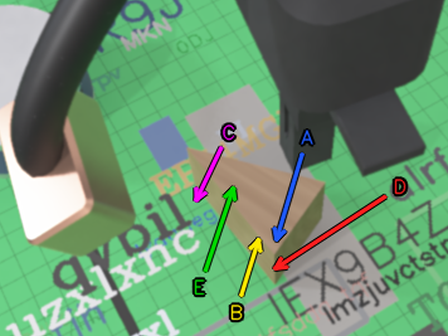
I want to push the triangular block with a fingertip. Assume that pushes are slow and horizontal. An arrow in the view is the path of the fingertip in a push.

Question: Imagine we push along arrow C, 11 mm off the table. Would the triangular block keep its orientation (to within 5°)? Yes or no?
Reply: No
